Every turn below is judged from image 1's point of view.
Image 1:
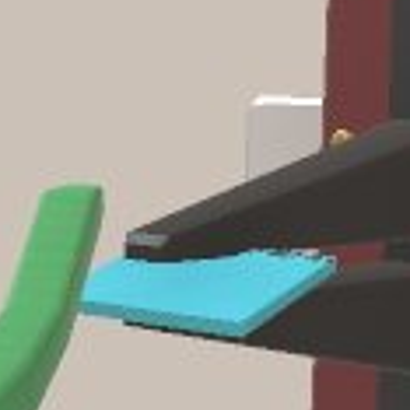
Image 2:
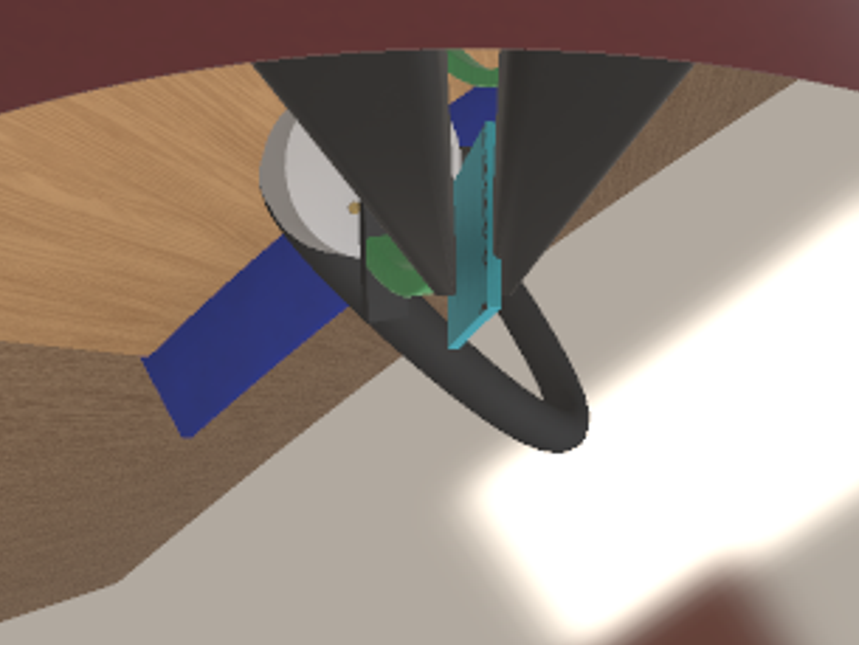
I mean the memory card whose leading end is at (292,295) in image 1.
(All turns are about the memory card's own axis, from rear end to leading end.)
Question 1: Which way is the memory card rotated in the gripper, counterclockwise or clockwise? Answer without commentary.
counterclockwise
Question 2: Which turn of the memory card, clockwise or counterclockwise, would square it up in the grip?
clockwise
